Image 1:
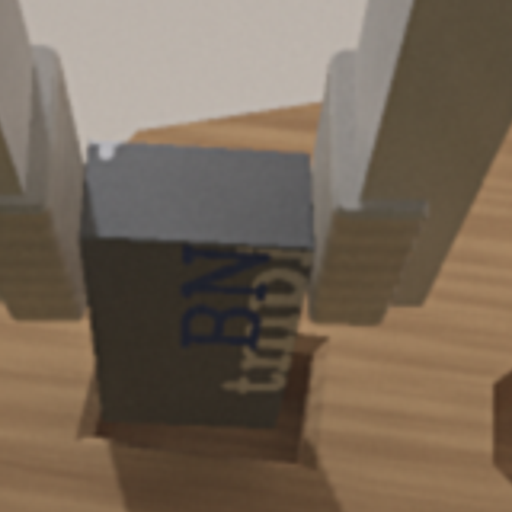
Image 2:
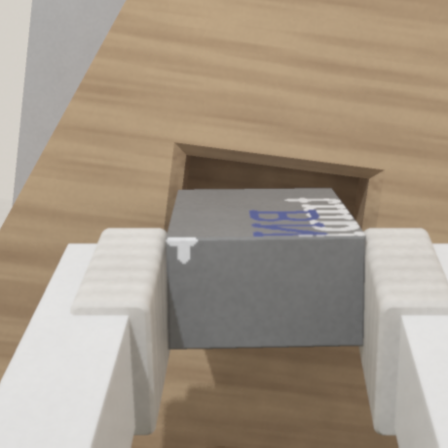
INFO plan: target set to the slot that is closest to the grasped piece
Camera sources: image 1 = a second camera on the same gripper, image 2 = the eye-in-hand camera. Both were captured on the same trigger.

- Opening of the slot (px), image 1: (207, 386)
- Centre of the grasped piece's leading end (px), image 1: (190, 385)
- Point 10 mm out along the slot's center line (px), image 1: (207, 341)
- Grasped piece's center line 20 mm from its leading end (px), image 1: (194, 286)
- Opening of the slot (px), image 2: (270, 228)
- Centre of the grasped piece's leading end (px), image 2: (255, 232)
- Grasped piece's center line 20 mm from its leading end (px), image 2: (261, 264)
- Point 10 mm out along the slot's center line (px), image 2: (271, 241)
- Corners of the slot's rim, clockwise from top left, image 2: (185, 156), (371, 180), (353, 299), (170, 276)
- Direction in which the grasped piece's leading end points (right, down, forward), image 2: [-0.05, -0.15, 0.99]
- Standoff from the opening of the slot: 0.08 cm
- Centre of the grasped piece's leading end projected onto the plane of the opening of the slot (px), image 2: (255, 231)
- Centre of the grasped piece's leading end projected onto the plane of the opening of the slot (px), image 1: (190, 388)
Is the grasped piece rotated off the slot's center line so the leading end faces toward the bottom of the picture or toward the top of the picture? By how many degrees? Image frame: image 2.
1.1° up
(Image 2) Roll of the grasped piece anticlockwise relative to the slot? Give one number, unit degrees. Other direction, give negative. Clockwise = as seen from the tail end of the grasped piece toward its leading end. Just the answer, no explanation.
7.6
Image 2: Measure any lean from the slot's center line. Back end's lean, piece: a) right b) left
a
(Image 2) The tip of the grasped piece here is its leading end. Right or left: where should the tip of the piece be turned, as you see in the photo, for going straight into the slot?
right
